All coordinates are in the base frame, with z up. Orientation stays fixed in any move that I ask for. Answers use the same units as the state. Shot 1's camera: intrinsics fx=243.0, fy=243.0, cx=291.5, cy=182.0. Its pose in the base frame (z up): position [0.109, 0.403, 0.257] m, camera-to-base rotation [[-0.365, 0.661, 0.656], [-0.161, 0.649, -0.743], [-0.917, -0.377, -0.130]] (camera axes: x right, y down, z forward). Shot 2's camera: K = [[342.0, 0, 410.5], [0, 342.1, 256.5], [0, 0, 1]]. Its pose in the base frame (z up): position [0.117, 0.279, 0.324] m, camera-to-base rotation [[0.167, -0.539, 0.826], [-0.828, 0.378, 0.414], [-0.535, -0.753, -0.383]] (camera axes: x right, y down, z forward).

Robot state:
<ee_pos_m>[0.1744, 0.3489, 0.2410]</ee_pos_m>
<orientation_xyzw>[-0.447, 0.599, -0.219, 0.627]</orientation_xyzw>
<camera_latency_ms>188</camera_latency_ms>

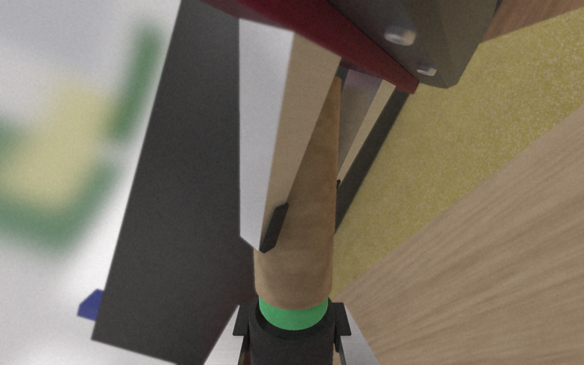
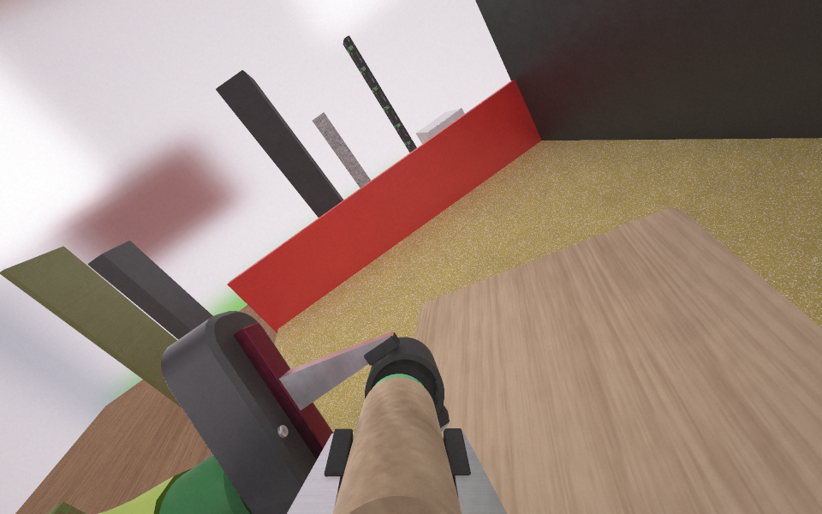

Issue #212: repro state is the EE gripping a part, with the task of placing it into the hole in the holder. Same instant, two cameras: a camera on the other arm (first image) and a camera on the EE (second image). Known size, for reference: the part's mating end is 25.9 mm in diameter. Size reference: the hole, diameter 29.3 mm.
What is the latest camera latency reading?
188 ms

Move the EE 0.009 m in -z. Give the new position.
[0.1744, 0.3489, 0.2320]

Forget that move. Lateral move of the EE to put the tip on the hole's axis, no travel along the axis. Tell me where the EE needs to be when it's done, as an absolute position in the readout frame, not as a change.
[0.1763, 0.3459, 0.2414]
